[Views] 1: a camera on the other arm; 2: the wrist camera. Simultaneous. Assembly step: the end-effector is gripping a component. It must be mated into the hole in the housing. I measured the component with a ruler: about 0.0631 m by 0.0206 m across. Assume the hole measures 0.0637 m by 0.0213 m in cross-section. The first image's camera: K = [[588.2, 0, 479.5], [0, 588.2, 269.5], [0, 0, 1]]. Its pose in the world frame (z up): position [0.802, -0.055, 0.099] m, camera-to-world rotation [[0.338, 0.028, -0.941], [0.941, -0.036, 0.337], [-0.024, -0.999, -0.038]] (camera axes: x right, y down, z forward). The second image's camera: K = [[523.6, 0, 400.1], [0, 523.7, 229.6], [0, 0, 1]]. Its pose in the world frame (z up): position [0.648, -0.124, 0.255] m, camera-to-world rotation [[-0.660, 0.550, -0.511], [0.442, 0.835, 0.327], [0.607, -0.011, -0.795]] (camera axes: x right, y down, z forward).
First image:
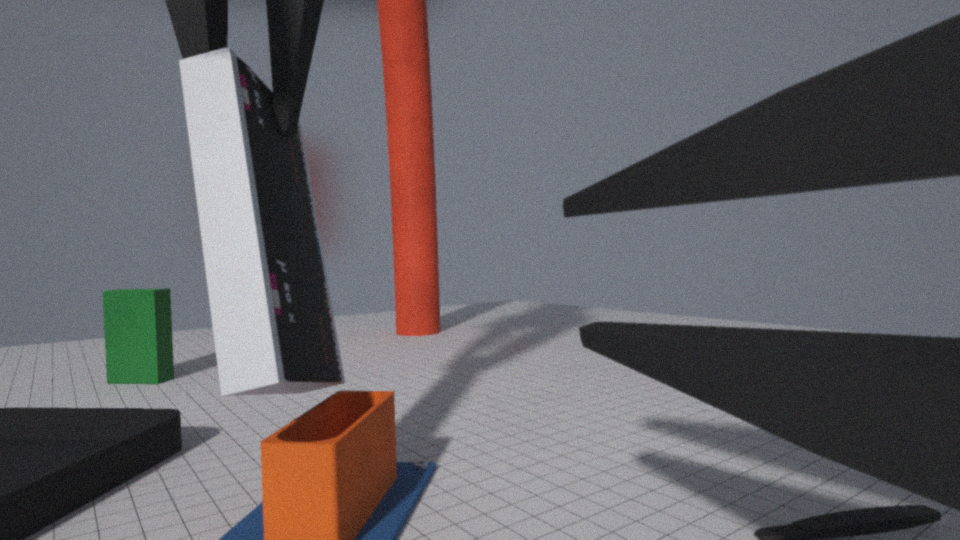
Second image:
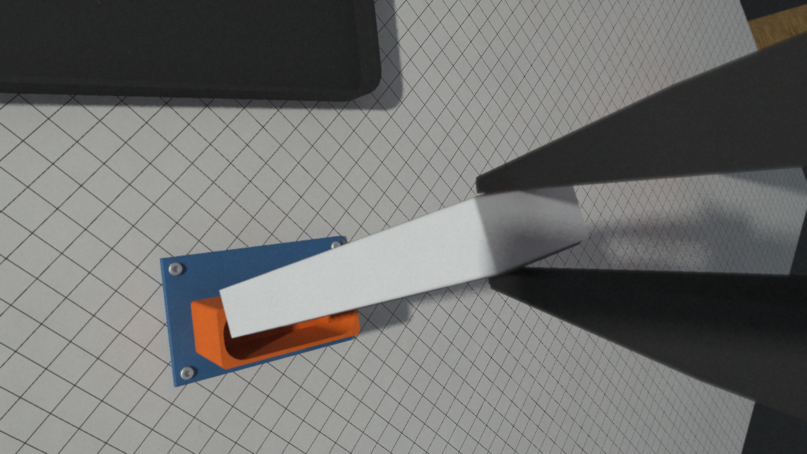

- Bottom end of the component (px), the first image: [292, 388]
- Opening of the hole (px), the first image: [336, 413]
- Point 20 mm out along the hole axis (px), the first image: [335, 359]
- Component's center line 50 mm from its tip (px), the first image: [272, 257]
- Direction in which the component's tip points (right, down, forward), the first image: [0.22, 0.95, -0.21]
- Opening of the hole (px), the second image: [294, 323]
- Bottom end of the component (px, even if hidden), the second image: [291, 295]
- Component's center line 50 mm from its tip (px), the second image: [372, 271]
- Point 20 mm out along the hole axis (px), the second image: [316, 329]
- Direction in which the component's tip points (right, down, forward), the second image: [-0.73, 0.26, 0.63]
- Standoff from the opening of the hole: 10.2 mm
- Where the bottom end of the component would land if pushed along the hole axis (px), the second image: [280, 293]
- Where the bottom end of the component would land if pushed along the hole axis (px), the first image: [293, 416]
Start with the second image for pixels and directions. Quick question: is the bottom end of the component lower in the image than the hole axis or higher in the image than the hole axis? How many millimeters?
Higher, 11.1 mm
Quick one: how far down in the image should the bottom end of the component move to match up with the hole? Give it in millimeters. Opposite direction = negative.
11.1
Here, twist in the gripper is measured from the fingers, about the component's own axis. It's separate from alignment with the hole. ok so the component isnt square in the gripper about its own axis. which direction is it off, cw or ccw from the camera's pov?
cw
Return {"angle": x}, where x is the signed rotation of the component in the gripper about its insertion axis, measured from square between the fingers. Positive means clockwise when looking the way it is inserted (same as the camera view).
{"angle": 3}
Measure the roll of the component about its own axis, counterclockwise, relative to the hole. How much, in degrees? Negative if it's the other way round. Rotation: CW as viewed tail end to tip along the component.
3
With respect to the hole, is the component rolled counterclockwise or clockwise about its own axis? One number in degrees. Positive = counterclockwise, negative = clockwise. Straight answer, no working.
3
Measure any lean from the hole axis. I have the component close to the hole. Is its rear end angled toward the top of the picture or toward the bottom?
Top
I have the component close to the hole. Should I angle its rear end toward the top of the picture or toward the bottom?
Bottom
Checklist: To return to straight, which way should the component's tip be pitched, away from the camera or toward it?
The tip should be pitched 7° away from the camera.
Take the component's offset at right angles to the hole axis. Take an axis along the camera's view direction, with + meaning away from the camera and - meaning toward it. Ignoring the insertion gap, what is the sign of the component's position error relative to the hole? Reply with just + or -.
-
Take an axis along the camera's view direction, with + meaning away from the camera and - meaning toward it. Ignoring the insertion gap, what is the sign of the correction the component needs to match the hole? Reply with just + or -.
+
